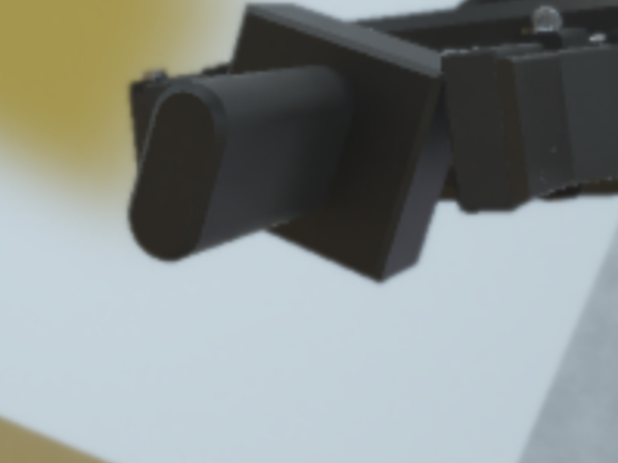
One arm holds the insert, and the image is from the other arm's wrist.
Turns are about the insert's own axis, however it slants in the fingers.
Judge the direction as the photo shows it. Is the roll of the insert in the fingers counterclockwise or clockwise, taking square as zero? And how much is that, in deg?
clockwise, 24°

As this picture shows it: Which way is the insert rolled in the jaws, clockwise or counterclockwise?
clockwise

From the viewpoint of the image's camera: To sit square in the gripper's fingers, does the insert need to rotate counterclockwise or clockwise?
counterclockwise

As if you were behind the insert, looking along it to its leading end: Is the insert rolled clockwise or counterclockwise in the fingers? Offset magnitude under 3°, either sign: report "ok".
counterclockwise
